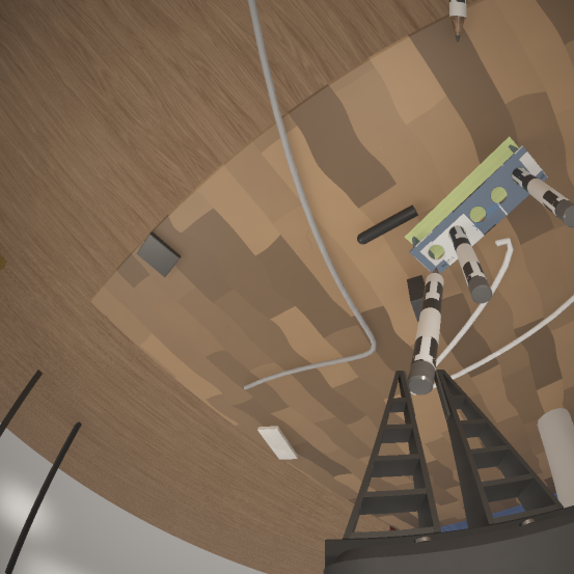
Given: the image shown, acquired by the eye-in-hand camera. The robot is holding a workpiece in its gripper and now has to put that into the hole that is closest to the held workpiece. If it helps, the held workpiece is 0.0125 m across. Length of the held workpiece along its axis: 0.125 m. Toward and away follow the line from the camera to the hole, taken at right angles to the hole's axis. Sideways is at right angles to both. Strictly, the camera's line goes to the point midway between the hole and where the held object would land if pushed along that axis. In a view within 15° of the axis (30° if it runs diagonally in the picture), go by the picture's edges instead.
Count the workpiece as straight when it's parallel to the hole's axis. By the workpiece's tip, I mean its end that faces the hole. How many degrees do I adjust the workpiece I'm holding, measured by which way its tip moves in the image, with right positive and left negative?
-8°
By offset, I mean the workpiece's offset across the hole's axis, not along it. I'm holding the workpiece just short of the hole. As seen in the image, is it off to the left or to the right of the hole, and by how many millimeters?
To the left, 3 mm
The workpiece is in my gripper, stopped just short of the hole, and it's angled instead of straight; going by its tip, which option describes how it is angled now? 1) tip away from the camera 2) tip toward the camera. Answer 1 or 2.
1
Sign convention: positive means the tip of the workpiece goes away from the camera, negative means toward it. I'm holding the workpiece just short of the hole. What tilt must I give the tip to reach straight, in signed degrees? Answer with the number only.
-4
